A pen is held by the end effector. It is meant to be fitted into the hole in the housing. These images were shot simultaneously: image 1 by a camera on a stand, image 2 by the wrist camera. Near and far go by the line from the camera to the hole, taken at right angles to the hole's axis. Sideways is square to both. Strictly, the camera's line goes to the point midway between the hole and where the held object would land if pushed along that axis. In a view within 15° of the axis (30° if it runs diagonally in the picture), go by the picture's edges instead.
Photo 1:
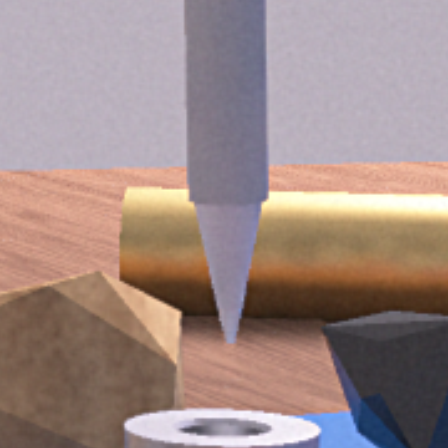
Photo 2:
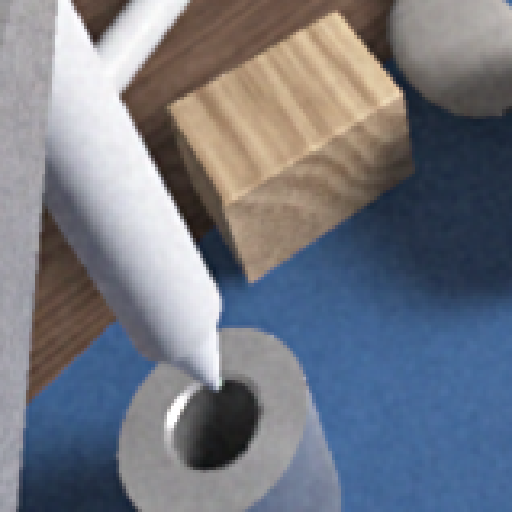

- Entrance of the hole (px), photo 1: [221, 427]
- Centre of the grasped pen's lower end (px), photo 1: [230, 342]
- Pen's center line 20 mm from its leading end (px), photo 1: [228, 189]
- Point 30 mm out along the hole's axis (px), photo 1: [224, 195]
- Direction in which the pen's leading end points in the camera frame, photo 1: [0.02, 1.00, 0.09]
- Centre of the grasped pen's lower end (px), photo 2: [216, 386]
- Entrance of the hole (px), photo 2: [214, 421]
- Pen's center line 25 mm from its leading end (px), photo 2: [162, 291]
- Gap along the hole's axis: 10.6 mm
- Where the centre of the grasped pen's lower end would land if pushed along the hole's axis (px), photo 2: [231, 421]
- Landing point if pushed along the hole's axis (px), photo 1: [229, 424]
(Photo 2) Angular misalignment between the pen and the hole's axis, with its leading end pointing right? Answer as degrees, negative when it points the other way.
2.6
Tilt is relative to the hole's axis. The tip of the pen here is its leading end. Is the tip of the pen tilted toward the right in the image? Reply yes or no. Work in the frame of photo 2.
yes
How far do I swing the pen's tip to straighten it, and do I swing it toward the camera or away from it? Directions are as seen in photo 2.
2.2°, away from the camera
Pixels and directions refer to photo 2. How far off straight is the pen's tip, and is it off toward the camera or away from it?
2.2°, toward the camera
